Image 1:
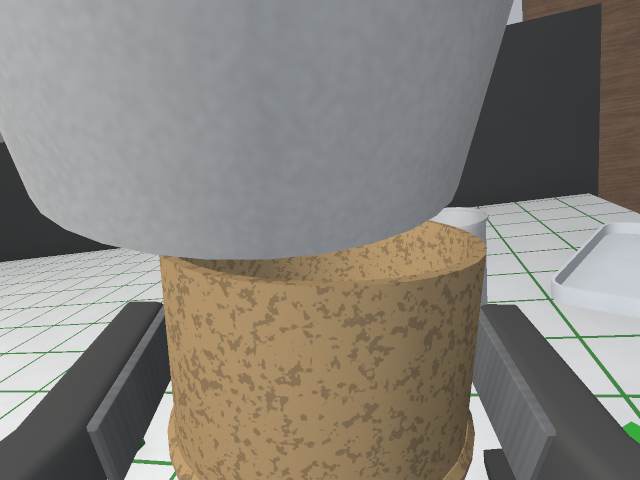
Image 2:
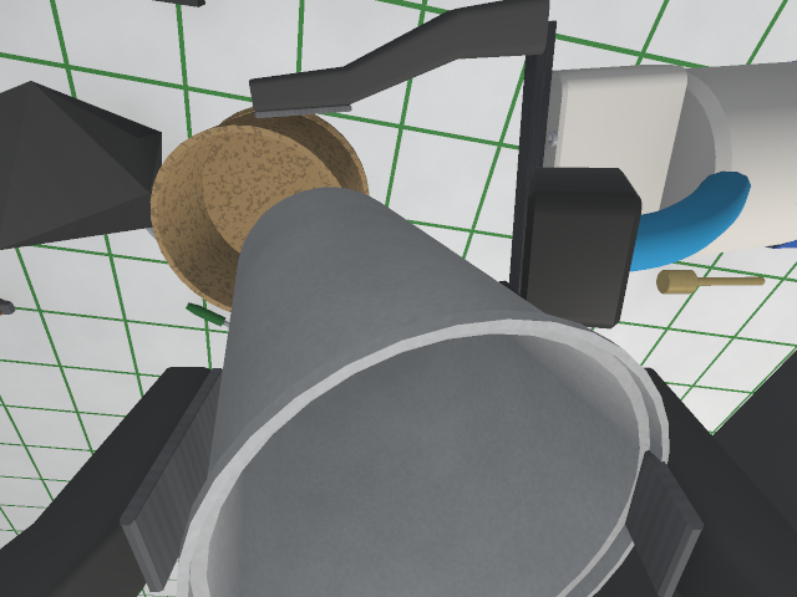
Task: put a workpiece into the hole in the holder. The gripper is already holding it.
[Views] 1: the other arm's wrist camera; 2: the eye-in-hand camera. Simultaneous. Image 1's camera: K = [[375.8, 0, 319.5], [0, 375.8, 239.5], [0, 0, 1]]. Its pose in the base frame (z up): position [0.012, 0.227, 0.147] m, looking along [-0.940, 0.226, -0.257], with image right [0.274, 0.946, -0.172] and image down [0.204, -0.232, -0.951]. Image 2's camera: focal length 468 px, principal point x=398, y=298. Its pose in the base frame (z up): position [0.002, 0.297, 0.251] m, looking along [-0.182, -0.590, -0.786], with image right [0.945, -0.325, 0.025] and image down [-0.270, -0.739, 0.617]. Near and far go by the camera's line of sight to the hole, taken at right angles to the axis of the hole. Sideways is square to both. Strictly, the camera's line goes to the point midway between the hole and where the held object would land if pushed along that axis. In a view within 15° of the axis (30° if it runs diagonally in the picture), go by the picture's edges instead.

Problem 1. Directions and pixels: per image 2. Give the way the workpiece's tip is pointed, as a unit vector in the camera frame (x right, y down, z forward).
[-0.29, -0.40, 0.87]

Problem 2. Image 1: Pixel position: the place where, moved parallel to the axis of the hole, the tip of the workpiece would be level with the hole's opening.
x=263, y=271

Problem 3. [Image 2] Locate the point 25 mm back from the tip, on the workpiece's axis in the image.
x=348, y=315

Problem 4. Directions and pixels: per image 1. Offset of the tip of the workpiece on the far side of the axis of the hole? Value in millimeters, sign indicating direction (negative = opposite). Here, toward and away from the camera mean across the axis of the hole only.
-23.5

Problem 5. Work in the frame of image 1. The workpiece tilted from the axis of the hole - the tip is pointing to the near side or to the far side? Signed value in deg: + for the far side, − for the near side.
18

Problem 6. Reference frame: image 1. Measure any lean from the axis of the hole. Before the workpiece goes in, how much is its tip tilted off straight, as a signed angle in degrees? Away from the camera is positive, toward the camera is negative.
+18°

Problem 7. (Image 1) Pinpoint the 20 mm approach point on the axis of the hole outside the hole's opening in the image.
x=322, y=127

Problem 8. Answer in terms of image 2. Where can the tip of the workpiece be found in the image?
x=330, y=276

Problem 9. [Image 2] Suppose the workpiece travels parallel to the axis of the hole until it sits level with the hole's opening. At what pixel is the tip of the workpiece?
x=338, y=253

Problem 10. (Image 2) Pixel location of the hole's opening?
x=253, y=231

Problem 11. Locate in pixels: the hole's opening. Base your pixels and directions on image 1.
x=322, y=233

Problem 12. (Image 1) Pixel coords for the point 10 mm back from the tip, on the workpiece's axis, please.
x=256, y=64

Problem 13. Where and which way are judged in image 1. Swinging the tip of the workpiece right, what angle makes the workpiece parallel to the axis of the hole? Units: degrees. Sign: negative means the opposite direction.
1

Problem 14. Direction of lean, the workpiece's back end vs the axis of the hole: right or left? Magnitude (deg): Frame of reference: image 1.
1 deg right

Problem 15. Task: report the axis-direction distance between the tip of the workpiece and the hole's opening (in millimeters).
15.6

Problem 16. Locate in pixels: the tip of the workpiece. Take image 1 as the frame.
x=259, y=151

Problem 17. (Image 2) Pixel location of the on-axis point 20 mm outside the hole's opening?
x=231, y=258

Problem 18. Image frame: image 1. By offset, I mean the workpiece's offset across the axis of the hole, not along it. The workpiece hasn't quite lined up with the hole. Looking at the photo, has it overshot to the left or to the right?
It has overshot to the left.

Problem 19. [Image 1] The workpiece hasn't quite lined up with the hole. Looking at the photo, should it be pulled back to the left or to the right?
It should be pulled back to the right.
